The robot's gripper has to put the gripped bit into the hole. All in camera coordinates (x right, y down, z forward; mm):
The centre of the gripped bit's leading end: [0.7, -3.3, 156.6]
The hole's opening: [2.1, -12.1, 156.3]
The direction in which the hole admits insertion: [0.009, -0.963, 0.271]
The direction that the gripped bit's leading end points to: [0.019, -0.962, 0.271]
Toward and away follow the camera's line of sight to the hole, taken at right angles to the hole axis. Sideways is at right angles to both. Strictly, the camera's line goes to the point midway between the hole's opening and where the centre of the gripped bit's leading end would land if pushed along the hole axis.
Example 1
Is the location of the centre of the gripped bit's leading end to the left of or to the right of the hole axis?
Left
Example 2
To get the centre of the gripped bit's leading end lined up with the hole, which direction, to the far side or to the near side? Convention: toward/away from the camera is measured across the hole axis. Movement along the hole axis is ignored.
Near side
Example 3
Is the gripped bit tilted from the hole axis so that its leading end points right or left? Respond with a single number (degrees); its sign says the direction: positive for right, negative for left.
1
